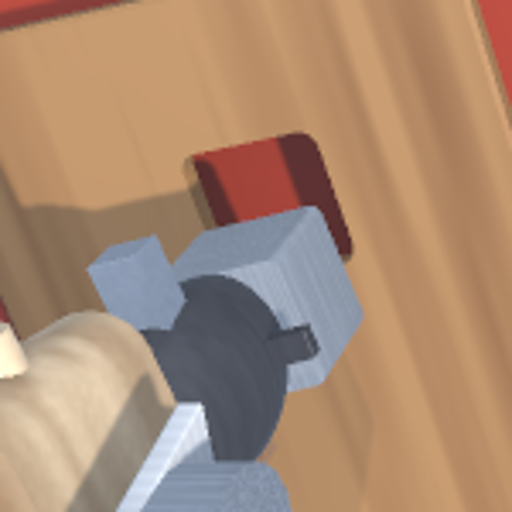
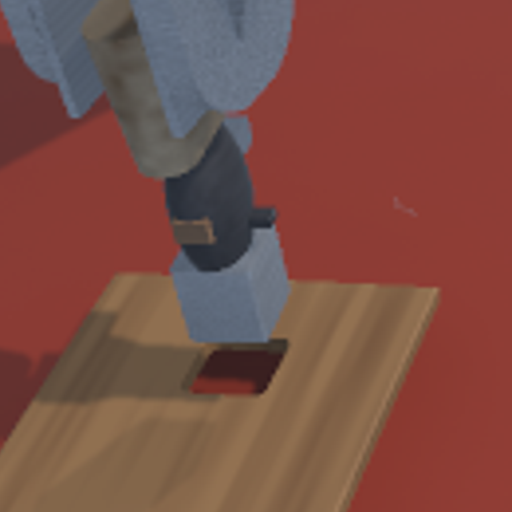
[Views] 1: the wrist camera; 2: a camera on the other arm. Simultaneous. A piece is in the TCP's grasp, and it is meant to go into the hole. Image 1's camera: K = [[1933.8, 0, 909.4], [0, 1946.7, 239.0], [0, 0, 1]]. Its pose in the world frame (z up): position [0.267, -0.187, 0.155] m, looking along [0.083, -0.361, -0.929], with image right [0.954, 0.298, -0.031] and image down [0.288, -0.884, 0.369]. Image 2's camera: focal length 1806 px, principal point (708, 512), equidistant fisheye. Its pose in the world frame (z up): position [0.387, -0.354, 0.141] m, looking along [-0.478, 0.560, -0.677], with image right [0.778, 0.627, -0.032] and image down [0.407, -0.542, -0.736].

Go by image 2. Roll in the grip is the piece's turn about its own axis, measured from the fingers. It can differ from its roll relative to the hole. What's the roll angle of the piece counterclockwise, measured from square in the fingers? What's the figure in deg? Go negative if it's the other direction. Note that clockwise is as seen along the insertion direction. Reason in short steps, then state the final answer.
Across its leading end, its midline runs from (203, 315) to (278, 317)
Square in the fingers, that would run from (208, 309) to (274, 324)
So it's rolled about 15° counterclockwise
Final answer: +15

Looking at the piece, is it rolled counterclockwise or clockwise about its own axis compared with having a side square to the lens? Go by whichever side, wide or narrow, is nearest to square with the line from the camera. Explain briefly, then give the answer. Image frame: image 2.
Across its leading end, its midline runs from (203, 315) to (278, 317)
Square to the camera, that would run from (202, 327) to (280, 305)
So it's rolled about 27° clockwise
Final answer: clockwise

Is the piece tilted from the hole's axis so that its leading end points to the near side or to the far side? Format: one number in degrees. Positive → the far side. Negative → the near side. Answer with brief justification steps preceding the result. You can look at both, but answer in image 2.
If it were straight, the piece would be seen about 56° from end-on
It's seen about 54° from end-on
Its tail end leans 56 - 54 = 2° to the near side, so its leading end points to the far side
Final answer: +2

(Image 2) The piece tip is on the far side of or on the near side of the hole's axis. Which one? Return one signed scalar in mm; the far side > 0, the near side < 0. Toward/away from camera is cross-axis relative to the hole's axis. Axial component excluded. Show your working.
Image 2: leading end at (241, 316), hole at (235, 365)
Image 1: leading end at (283, 275), hole at (268, 209)
Let g be the gap along the axis, d the offset away from image 2's camera, and s the offset to the right in image 2
s ≈ 2.1 mm
In image 2 it looks 5.5 mm out along the axis: 0.81 g + 0.58 d = 5.5
In image 1 it looks 4.2 mm across the axis (right is positive): -1.0 d + 0.06 s = 4.2
Solving: g = 9.7 mm, d = -4.1 mm
Final answer: -4.1

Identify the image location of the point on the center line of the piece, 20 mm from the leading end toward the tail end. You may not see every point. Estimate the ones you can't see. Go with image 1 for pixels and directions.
(189, 400)

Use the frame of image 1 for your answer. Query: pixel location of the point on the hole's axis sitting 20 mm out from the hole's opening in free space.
(175, 308)

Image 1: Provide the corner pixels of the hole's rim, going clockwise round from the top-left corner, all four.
(177, 157), (312, 128), (359, 260), (226, 288)

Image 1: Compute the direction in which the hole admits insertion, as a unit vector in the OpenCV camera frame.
[0.03, -0.37, 0.93]

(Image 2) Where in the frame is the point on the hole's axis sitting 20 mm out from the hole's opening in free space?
(203, 232)

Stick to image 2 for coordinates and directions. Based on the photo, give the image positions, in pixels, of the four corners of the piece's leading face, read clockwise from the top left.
(216, 290), (290, 292), (267, 343), (191, 341)

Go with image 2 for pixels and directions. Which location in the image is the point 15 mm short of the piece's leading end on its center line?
(214, 215)

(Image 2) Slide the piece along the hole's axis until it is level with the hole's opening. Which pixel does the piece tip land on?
(256, 379)

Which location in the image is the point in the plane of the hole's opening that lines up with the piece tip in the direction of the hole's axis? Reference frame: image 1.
(322, 229)

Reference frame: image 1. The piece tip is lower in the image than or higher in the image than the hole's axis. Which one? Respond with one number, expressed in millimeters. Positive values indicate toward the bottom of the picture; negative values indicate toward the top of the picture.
+1.7

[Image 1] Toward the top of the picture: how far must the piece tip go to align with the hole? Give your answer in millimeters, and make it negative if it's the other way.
+1.7
